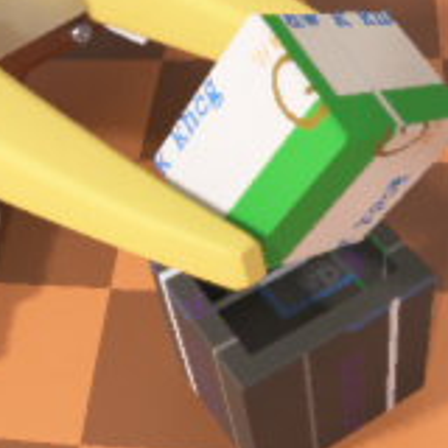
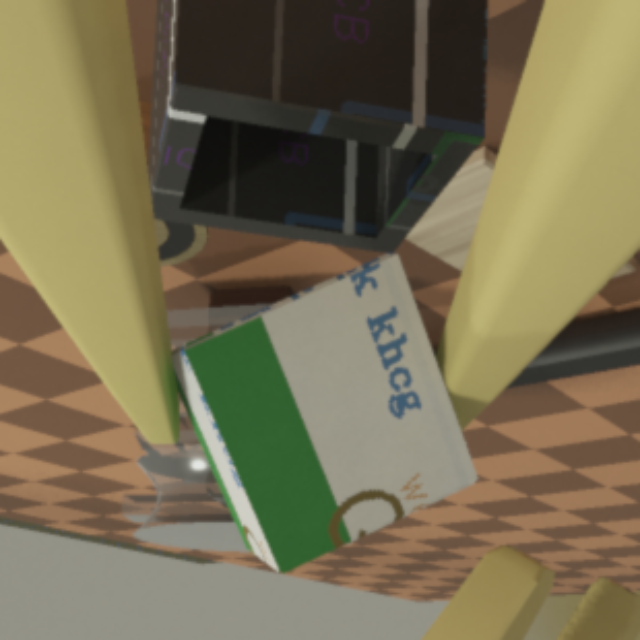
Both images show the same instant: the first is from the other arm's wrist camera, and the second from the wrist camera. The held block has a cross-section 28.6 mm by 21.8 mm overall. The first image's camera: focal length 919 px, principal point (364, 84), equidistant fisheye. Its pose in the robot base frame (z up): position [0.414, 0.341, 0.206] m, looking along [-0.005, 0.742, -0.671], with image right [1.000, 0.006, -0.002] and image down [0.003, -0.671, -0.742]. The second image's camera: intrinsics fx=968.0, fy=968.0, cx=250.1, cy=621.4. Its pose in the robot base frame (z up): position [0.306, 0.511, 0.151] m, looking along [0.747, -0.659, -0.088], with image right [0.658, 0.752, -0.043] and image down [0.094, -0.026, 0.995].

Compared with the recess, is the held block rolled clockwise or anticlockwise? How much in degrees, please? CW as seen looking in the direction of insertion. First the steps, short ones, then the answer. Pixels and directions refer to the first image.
Across its leading end, its midline runs from (225, 153) to (295, 258)
Matched to the recess, that would run from (228, 153) to (292, 259)
So it's rolled about 4° anticlockwise
So: 4° anticlockwise

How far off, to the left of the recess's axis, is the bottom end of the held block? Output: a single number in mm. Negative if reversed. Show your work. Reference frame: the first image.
Leading end at (259, 204), recess at (289, 266)
Gap along the axis ≈ 17.7 mm
Pushed straight in, it lands at (268, 273)
Its miss has a component of 21.1 px to the left
Scale that way ≈ 5.96 px/mm
Offset = 21.1 / 5.96 = 3.5 mm
So: 3.5

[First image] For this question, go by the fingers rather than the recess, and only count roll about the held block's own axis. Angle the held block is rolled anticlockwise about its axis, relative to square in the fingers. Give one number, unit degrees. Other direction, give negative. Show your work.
Across its leading end, its midline runs from (225, 153) to (295, 258)
Square in the fingers, that would run from (215, 156) to (304, 254)
So it's rolled about 12° clockwise
So: -12

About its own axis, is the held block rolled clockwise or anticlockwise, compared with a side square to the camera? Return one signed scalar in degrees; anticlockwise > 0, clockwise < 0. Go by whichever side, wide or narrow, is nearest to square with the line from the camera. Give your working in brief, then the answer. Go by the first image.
Across its leading end, its midline runs from (225, 153) to (295, 258)
Square to the camera, that would run from (207, 162) to (312, 246)
So it's rolled about 27° clockwise
So: -27

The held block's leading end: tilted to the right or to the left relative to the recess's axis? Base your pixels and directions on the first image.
left

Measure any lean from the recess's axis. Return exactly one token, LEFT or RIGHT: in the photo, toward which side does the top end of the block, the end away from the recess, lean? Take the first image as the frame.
RIGHT

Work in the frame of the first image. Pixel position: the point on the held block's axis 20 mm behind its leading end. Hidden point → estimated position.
(328, 119)

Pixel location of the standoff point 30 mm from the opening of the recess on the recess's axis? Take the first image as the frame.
(276, 142)

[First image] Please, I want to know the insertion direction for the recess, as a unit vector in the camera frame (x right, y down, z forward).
[0.00, 0.74, 0.67]

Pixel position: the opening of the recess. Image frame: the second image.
(300, 183)

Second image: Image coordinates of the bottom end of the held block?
(270, 306)

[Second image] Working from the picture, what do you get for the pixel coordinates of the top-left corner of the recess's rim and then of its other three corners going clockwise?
(205, 115), (437, 155), (376, 238), (179, 208)

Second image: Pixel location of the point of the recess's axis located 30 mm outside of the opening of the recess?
(291, 402)

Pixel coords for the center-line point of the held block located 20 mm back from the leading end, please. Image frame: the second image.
(327, 448)

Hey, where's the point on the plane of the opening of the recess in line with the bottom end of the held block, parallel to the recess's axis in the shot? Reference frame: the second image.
(275, 176)

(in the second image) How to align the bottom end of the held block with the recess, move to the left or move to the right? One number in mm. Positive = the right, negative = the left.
3.3
